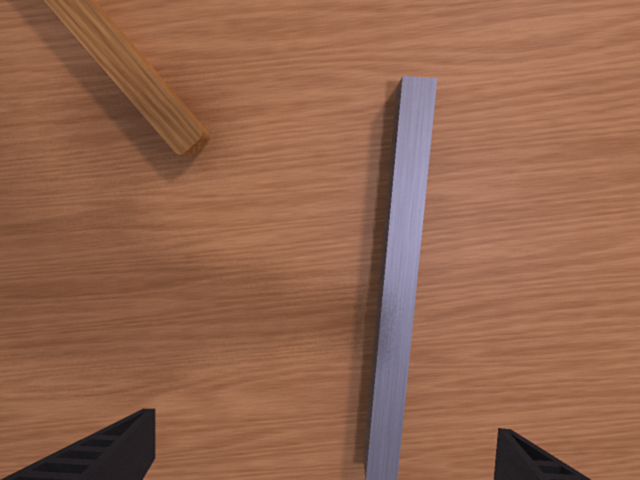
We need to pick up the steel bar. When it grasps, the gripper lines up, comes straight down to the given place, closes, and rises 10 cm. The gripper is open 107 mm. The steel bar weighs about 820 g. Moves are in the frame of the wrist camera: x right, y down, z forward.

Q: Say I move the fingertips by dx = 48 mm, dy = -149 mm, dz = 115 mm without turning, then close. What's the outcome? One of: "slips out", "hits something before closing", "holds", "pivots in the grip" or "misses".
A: pivots in the grip

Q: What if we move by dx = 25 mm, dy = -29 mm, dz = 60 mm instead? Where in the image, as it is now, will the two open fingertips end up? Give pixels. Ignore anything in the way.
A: [259, 313] and [499, 325]

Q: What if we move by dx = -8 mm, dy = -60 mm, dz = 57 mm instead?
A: [183, 243] and [426, 254]
